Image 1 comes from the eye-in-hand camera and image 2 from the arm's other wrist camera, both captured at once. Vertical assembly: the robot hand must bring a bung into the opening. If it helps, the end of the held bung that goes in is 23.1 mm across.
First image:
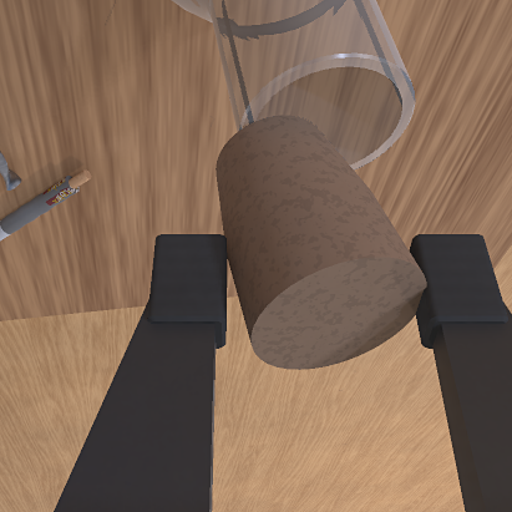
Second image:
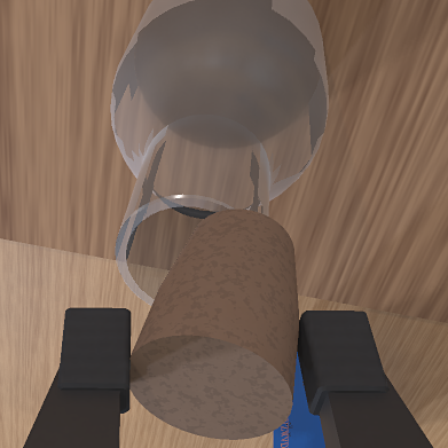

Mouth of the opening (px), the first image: (327, 125)
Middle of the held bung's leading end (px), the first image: (270, 160)
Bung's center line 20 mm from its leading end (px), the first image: (311, 253)
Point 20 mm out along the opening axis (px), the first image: (361, 228)
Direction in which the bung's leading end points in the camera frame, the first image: [-0.26, -0.73, 0.63]
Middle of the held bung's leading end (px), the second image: (242, 250)
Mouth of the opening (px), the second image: (189, 261)
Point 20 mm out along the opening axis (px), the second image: (175, 335)
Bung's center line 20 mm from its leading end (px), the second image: (221, 333)
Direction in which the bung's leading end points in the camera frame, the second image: [0.26, -0.72, 0.65]
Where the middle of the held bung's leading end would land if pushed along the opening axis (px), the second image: (242, 245)
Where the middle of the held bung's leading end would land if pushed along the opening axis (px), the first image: (269, 153)
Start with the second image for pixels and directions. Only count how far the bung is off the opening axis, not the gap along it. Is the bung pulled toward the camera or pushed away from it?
pulled
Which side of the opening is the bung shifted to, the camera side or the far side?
The camera side, 5.2 mm.
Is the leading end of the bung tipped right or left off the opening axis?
Right
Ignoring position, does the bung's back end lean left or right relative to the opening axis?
Left
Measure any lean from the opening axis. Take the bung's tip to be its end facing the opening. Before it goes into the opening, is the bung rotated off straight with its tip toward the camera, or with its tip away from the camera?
It's rotated with its tip toward the camera.
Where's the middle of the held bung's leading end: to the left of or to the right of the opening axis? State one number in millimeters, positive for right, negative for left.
9.1
